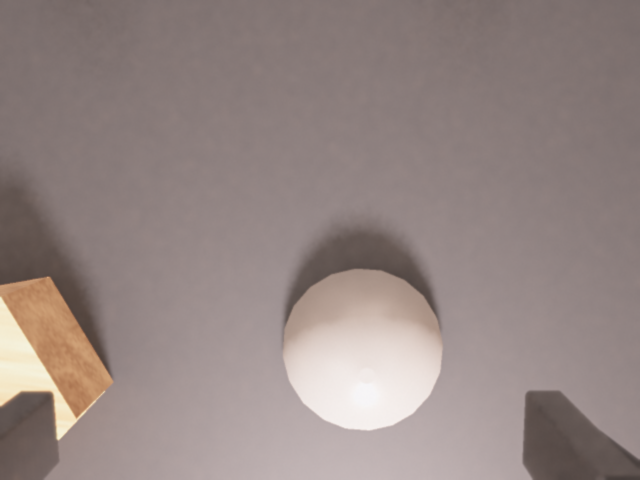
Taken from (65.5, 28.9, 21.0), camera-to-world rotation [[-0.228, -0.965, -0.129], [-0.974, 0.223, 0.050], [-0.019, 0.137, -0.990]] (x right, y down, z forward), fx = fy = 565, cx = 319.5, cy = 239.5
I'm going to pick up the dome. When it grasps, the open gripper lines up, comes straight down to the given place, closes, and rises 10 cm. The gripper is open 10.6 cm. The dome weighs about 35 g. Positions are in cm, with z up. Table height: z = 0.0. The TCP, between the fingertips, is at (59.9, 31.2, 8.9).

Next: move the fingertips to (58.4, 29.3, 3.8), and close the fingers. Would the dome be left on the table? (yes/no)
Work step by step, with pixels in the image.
Open fingertips: (201, 385) and (535, 385)
Their height above the table: 3.8 cm
Way in: clear.
Between the pads: nothing. They close 0.8 cm short of it.
Answer: yes

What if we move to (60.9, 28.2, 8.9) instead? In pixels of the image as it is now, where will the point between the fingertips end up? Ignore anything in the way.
(408, 359)
